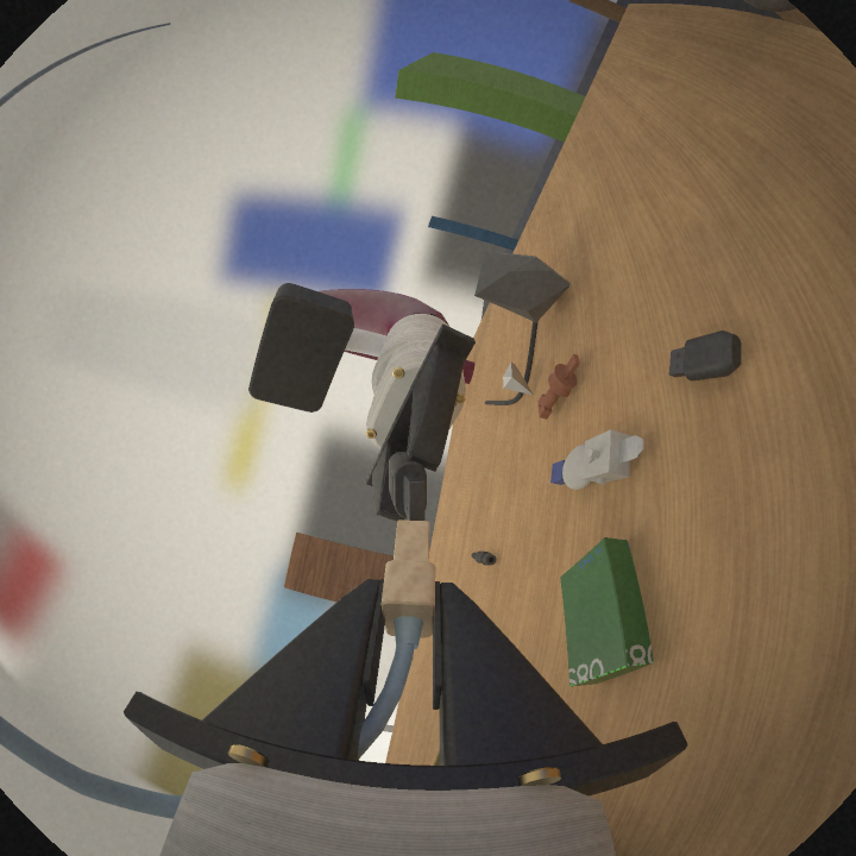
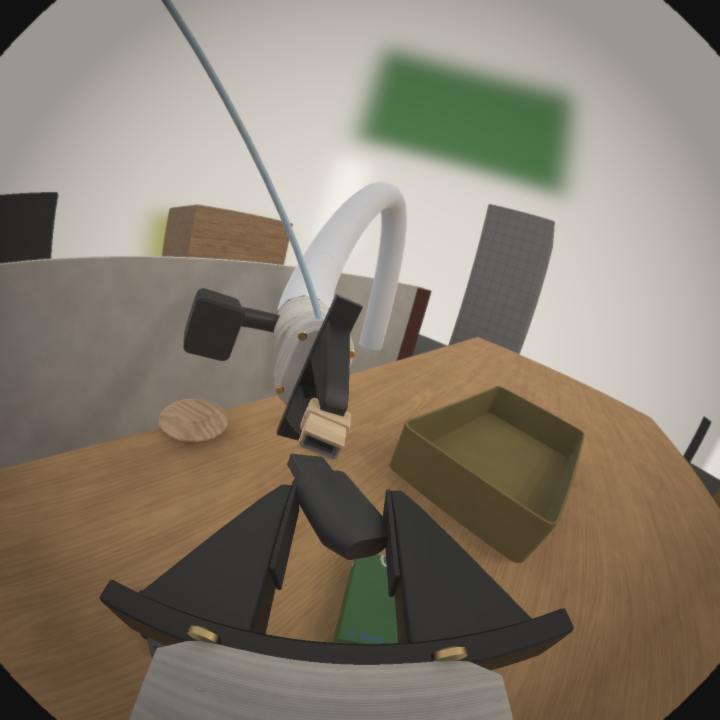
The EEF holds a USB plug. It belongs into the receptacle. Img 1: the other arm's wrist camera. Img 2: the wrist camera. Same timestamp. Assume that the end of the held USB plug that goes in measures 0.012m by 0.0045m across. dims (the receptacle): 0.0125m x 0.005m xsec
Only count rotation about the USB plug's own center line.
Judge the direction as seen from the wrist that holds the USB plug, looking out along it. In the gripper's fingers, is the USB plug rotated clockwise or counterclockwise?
clockwise

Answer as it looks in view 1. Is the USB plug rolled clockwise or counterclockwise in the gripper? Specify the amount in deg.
22° counterclockwise

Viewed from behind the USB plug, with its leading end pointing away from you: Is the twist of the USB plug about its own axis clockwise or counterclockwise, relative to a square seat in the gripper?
clockwise

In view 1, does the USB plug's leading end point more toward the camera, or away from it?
toward
